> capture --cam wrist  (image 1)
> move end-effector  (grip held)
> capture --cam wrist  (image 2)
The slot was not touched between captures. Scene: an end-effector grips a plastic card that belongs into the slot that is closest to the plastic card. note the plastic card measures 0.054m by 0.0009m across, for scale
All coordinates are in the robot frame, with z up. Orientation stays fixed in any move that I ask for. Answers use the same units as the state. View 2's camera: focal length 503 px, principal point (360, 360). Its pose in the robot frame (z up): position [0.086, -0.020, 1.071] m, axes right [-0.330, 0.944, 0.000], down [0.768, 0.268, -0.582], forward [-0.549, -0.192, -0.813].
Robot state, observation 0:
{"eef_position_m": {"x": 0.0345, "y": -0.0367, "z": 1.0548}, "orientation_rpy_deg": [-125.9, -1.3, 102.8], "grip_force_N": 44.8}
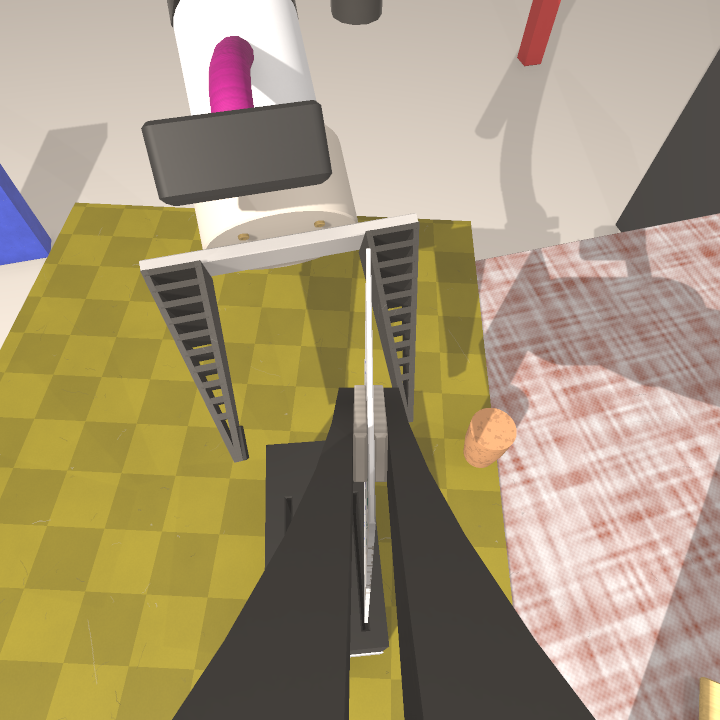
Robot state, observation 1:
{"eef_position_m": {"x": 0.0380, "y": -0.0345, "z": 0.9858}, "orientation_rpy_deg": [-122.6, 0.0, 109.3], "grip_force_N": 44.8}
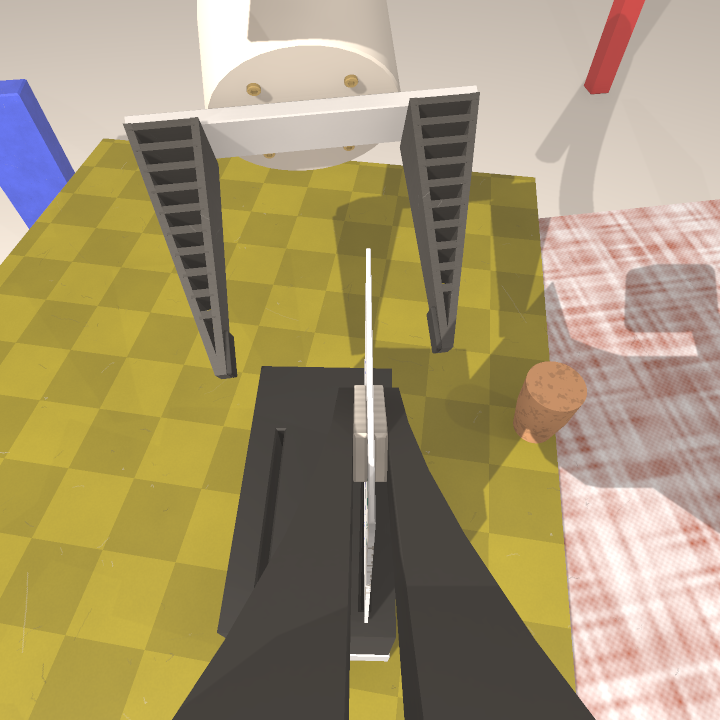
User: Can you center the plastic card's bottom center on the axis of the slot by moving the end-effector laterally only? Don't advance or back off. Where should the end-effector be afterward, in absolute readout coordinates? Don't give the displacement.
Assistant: {"x": 0.0338, "y": -0.0357, "z": 0.9858}
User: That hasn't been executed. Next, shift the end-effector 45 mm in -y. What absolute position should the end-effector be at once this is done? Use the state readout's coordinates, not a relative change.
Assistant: {"x": 0.0380, "y": -0.0795, "z": 0.9858}
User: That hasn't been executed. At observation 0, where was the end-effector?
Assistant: {"x": 0.0345, "y": -0.0367, "z": 1.0548}
